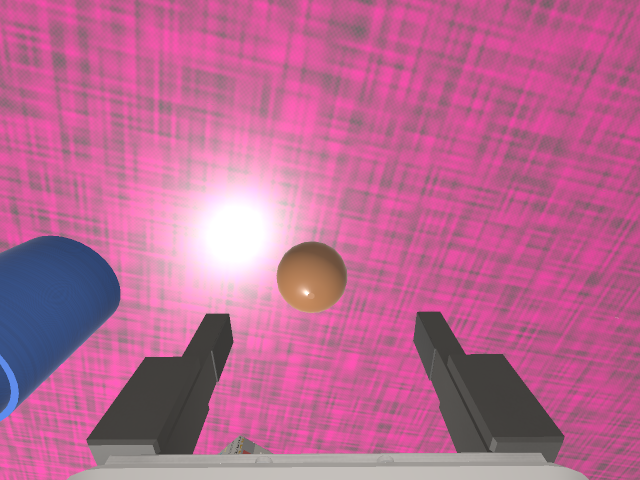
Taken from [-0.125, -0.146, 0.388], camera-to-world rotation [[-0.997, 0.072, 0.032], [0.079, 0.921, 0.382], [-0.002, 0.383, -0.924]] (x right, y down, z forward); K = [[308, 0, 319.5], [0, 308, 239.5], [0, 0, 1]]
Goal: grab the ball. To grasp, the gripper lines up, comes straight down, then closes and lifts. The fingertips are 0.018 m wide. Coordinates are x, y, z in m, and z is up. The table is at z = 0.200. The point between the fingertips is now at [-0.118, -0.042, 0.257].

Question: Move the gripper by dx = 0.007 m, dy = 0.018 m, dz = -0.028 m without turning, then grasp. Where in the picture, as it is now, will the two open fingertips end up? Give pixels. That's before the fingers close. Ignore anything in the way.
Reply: [237, 323] and [389, 322]

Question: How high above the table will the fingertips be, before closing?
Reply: 0.029 m

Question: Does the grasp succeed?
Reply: No
